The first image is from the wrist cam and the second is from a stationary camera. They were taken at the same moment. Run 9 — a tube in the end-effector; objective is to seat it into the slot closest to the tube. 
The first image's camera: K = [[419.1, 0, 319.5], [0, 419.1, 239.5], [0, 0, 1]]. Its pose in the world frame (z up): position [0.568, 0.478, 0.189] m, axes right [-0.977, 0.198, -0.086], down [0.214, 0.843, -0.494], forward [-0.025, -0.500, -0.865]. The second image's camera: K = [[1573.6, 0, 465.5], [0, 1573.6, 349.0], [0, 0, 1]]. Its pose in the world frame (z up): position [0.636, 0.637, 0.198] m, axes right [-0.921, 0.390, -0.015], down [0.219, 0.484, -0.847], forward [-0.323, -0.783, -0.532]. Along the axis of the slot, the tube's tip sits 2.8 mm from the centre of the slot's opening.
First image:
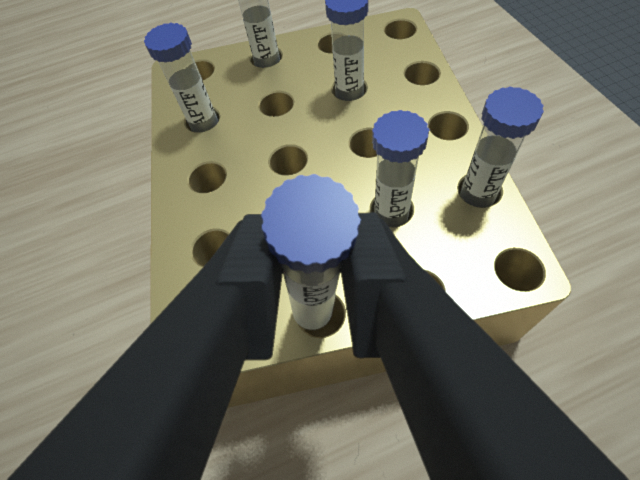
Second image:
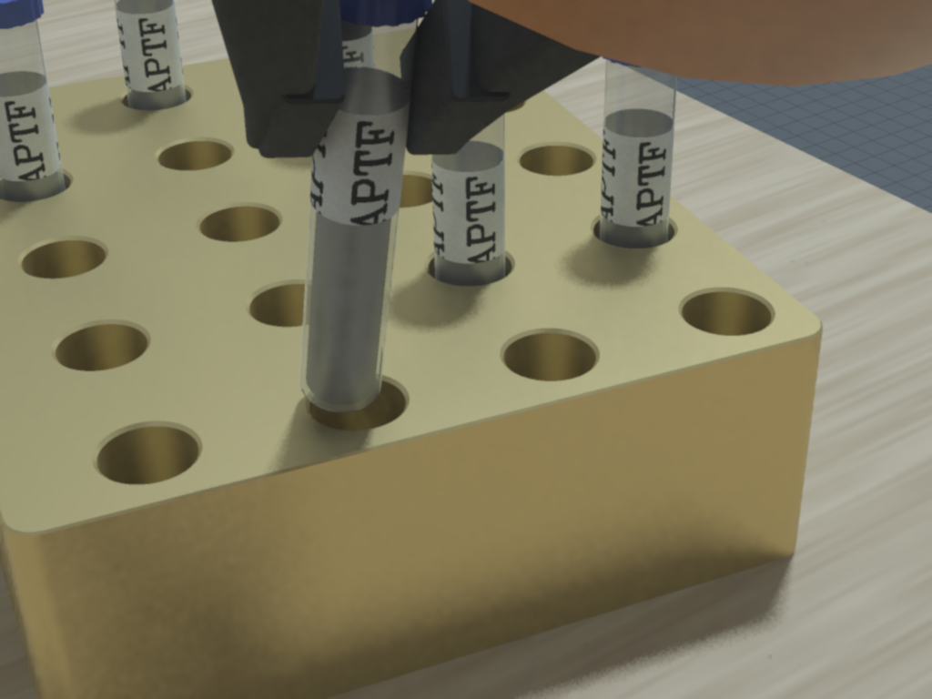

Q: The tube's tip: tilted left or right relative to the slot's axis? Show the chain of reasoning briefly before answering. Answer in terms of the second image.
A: Tip at [340, 387]
50 mm back along its center line: [360, 131]
If it were straight, that would be at [320, 110]
The difference has a component of 38.1 px right
At about 6.75 px/mm, that's 38.1 / 6.75 = 5.6 mm
Its back end leans asin(5.6 / 50) = 6° that way, so its tip points left
Answer: Left
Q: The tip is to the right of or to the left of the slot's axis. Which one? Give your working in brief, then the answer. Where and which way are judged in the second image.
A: Tip at [340, 387], slot at [357, 400]
Gap along the axis ≈ 2.8 mm
Pushed straight in, it lands at [341, 401]
Its miss has a component of 16.5 px left
Scale that way ≈ 5.97 px/mm
Offset = 16.5 / 5.97 = 2.8 mm
Answer: Left
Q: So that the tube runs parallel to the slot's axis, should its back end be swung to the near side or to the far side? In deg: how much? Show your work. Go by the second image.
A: If it were straight, the tube would be seen about 57° from end-on
It's seen about 49° from end-on
Its back end leans 57 - 49 = 8° to the near side, so its tip points to the far side
Answer: 8° to the far side
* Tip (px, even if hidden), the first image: [312, 310]
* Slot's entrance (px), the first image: [320, 313]
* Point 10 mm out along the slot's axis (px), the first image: [318, 303]
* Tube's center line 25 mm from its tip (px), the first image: [311, 292]
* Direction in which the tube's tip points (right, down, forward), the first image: [-0.01, 0.36, 0.93]
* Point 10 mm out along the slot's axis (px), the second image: [354, 350]
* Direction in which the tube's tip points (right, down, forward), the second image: [-0.11, 0.77, 0.63]
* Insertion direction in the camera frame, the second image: [0.02, 0.85, 0.53]
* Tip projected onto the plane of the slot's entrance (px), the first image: [313, 312]
